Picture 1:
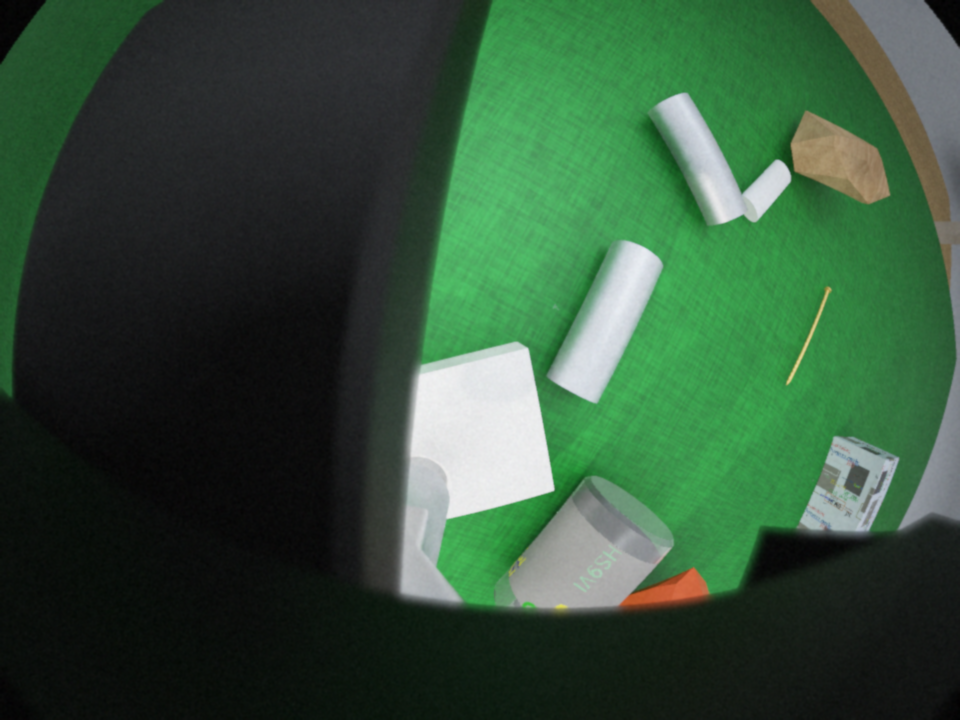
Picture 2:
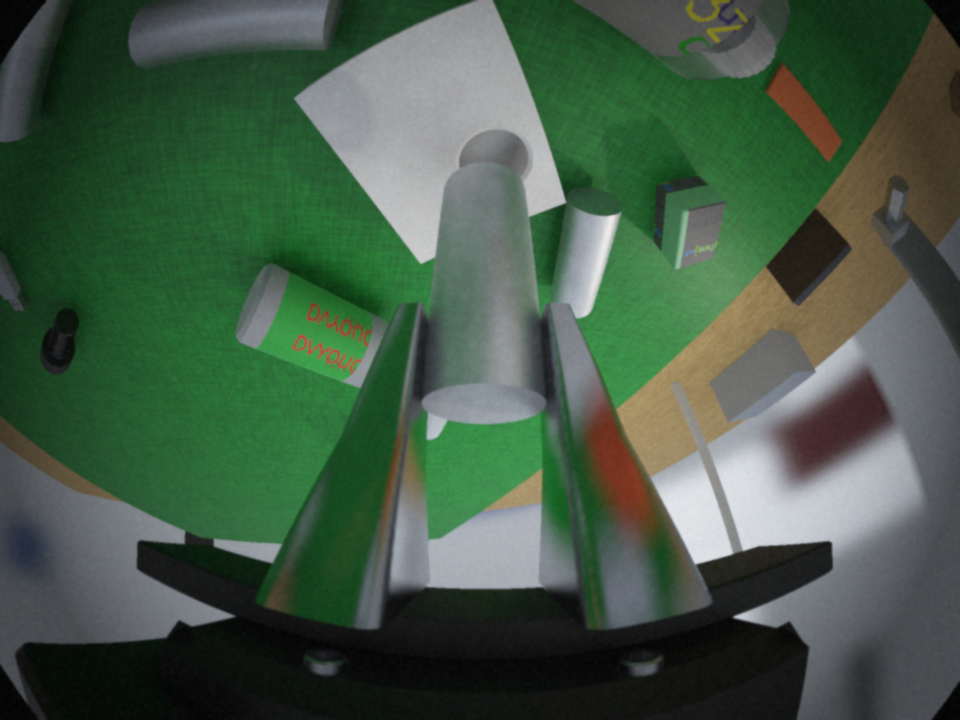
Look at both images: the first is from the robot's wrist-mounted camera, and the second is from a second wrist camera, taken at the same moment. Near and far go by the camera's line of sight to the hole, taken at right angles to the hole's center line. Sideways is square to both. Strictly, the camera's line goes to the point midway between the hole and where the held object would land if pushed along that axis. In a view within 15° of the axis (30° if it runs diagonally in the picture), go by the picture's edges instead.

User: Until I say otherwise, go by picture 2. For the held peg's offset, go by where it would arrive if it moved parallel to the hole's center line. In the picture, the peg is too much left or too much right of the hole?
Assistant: Too much left
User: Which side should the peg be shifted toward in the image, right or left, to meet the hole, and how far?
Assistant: Right, 6.3 mm
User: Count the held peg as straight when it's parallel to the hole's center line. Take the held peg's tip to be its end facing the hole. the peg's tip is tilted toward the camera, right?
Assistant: yes
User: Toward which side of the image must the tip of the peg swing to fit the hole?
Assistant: Left
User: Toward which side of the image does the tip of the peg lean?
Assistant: Right
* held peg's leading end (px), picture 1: (414, 497)
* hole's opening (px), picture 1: (417, 484)
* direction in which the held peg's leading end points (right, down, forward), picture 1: [-0.02, 0.00, 1.00]
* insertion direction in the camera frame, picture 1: [-0.12, -0.19, 0.97]
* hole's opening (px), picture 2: (495, 162)
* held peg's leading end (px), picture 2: (484, 195)
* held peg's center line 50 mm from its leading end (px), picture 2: (484, 380)
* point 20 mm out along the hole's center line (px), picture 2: (511, 193)
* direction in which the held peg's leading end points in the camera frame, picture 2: [0.00, -0.90, 0.43]
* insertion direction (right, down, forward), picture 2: [-0.18, -0.82, 0.54]
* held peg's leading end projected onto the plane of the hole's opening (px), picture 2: (472, 165)
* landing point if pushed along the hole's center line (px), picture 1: (417, 468)
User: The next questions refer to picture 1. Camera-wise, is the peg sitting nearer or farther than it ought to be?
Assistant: nearer
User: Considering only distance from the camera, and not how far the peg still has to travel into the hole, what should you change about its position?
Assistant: Move it farther from the camera
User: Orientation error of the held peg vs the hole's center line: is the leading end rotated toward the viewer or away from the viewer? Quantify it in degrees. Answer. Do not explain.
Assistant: away, 10.4°
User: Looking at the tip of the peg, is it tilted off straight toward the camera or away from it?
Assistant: Away
